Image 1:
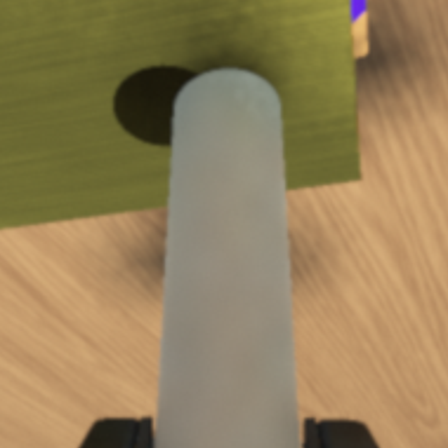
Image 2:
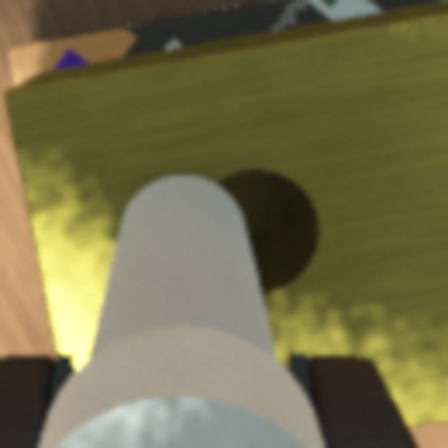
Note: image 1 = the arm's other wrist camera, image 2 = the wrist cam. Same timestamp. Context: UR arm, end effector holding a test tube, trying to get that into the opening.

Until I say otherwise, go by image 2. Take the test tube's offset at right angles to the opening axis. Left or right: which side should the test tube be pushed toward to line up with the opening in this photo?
right
